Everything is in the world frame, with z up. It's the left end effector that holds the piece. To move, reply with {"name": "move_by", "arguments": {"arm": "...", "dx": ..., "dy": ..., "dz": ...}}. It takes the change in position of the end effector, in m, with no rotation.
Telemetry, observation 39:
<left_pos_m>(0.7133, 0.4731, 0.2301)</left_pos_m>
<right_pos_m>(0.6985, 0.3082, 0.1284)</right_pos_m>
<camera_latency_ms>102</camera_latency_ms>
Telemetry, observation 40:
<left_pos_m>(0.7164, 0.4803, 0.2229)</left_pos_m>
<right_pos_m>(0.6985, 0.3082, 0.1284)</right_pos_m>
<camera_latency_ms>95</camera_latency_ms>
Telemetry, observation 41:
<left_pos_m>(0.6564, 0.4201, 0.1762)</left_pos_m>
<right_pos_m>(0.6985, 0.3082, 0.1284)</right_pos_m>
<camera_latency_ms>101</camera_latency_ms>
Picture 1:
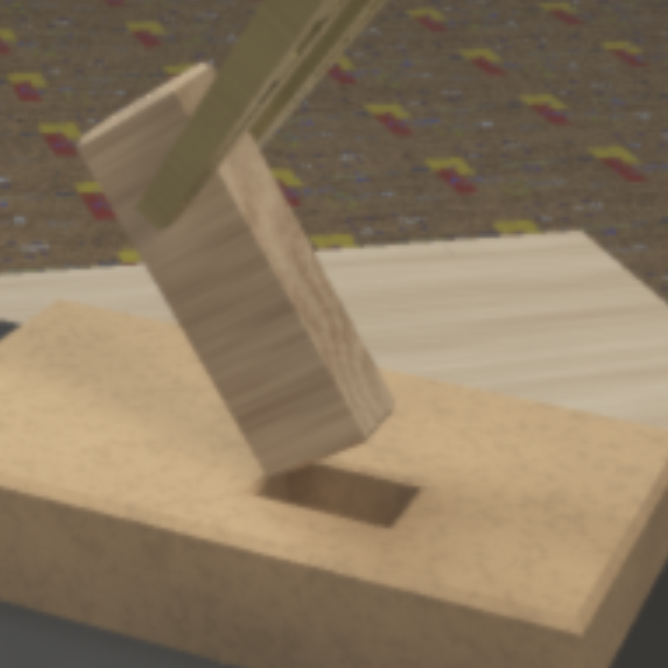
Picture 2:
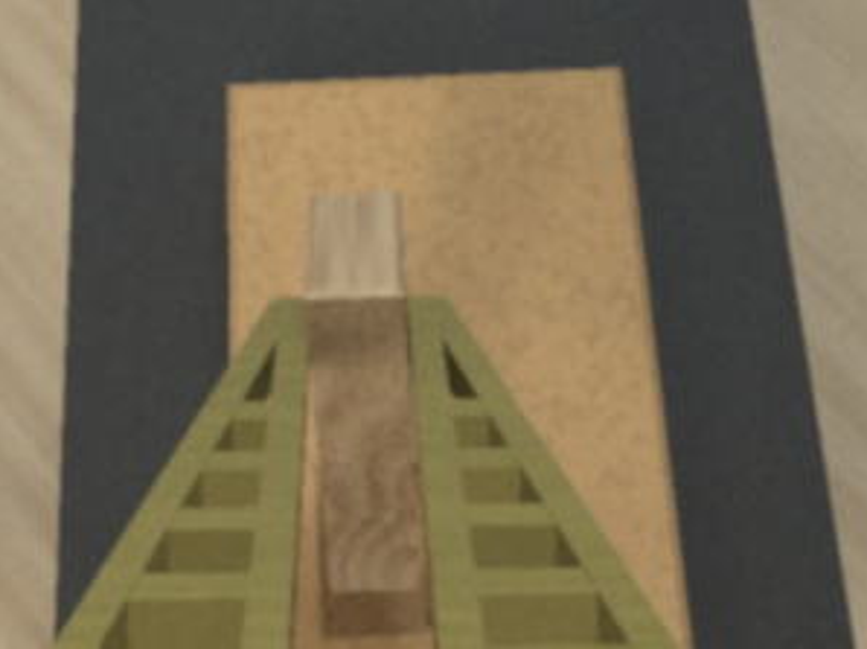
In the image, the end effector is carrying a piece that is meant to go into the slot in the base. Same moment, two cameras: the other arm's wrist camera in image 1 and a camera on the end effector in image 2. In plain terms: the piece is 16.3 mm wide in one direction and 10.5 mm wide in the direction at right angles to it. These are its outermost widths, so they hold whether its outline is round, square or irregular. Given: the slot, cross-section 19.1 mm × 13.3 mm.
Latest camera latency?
101 ms

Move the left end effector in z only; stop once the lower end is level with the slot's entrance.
{"name": "move_by", "arguments": {"arm": "left", "dx": 0.0000, "dy": 0.0000, "dz": -0.0059}}

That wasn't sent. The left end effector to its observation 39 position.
{"name": "move_by", "arguments": {"arm": "left", "dx": 0.0569, "dy": 0.0530, "dz": 0.0539}}

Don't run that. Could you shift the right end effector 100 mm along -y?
{"name": "move_by", "arguments": {"arm": "right", "dx": 0.0000, "dy": -0.1000, "dz": 0.0000}}
